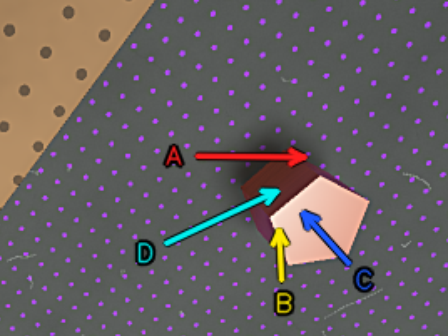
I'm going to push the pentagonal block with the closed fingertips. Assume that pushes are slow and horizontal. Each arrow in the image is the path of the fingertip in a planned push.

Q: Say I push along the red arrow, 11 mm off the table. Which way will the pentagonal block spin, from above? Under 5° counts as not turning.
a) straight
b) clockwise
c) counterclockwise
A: b
